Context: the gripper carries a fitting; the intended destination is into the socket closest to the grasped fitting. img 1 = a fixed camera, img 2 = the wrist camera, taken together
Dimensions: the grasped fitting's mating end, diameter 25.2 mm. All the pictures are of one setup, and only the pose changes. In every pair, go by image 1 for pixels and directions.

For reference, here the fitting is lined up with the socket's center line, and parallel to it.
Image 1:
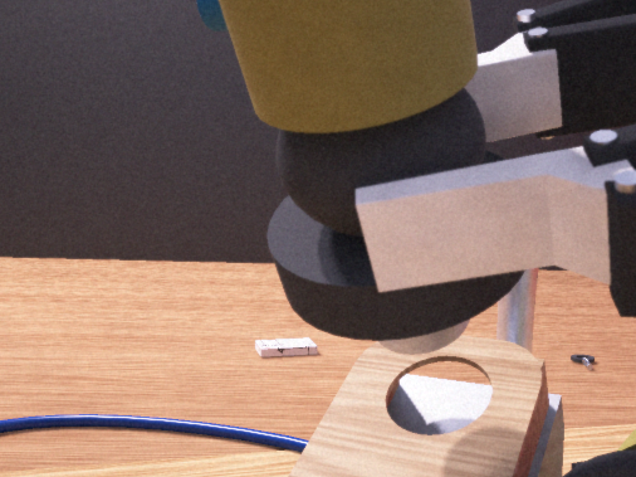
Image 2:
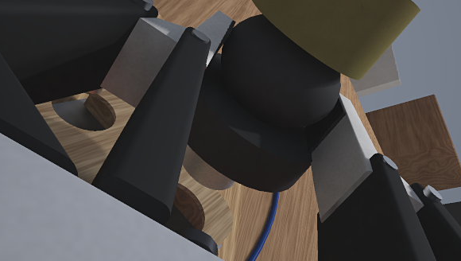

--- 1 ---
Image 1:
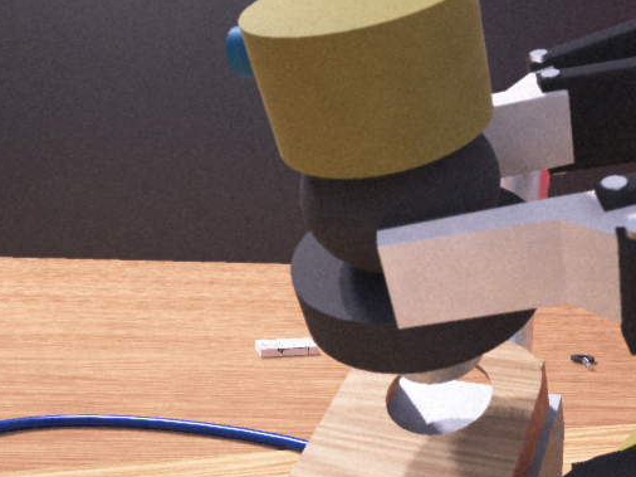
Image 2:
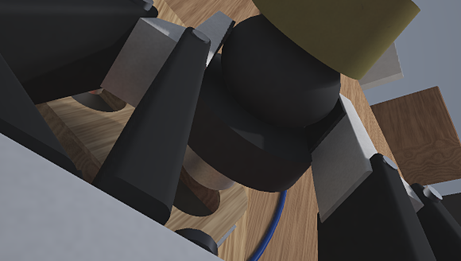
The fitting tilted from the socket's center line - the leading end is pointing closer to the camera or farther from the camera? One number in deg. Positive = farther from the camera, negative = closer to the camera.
-1

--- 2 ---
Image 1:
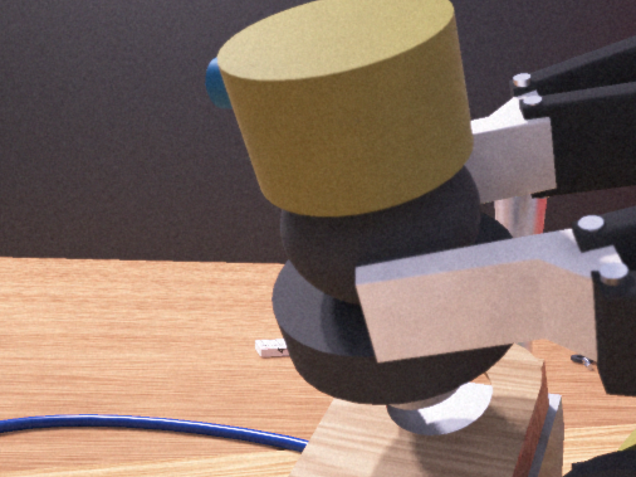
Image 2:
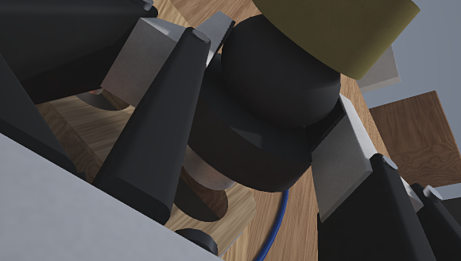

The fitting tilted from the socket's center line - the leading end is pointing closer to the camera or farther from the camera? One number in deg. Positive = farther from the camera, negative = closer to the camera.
0

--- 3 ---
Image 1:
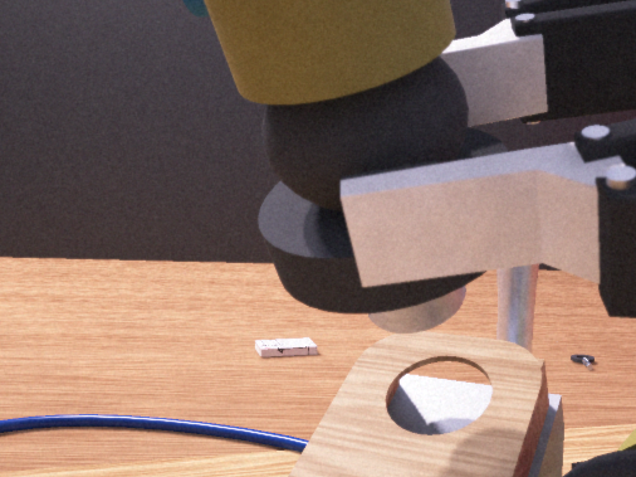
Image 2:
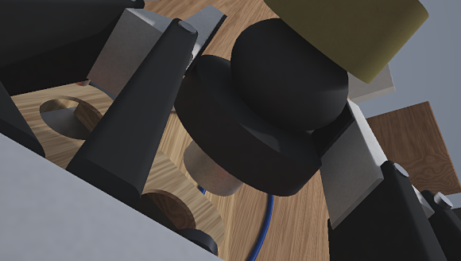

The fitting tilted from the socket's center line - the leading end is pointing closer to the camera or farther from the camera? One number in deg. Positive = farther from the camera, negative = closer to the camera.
-2
